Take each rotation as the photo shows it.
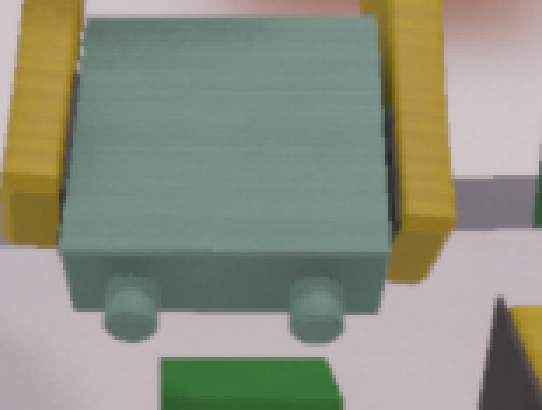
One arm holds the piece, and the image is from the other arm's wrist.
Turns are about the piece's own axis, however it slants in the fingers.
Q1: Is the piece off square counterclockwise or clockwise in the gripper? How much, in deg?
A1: counterclockwise, 9°
